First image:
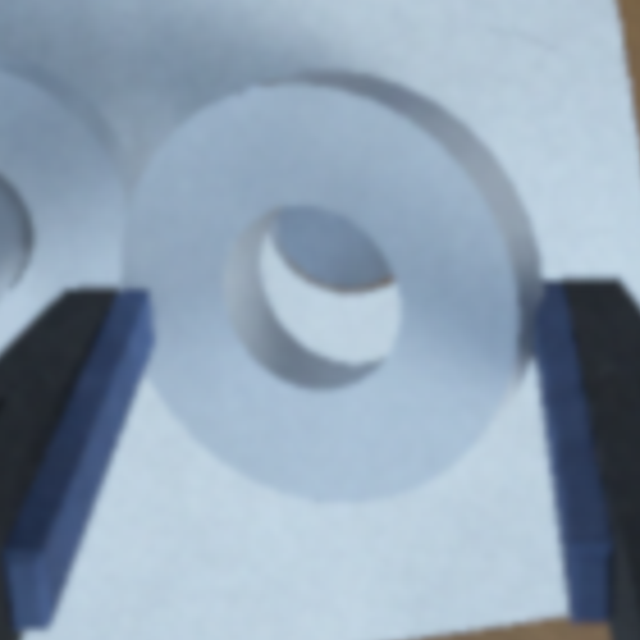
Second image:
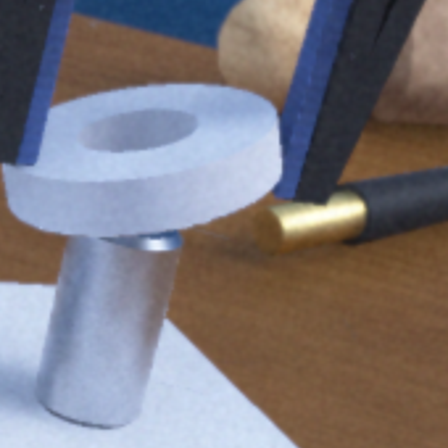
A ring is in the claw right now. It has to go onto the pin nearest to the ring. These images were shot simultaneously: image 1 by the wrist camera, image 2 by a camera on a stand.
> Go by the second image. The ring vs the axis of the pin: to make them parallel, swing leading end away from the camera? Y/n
no
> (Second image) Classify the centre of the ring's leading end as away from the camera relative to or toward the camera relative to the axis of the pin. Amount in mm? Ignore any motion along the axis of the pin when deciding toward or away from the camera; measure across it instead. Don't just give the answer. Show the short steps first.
The second image: leading end at (144, 184), pin at (129, 220)
The first image: leading end at (344, 274), pin at (349, 218)
Let g be the gap along the axis, d the offset away from the second image's camera, and s the offset to the right in the second image
s ≈ 0.7 mm
In the second image it looks 4.4 mm out along the axis: 0.95 g + 0.3 d = 4.4
In the first image it looks 4.2 mm out along the axis: 0.29 g - 0.95 d + 0.14 s = 4.2
Solving: g = 5.5 mm, d = -2.6 mm
Final answer: 2.6 mm toward
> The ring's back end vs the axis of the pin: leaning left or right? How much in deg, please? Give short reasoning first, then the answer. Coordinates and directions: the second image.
Leading end at (144, 184)
10 mm back along its center line: (134, 100)
If it were straight, that would be at (164, 100)
The difference has a component of 29.7 px left
At about 8.92 px/mm, that's 29.7 / 8.92 = 3.3 mm
Its back end leans asin(3.3 / 10) = 19° that way, so its leading end points right
Final answer: 19° left
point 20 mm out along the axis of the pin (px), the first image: (335, 304)
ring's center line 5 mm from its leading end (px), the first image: (318, 293)
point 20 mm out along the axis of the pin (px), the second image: (168, 54)
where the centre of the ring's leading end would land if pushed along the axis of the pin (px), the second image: (134, 229)
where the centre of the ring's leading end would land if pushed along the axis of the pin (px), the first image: (348, 252)
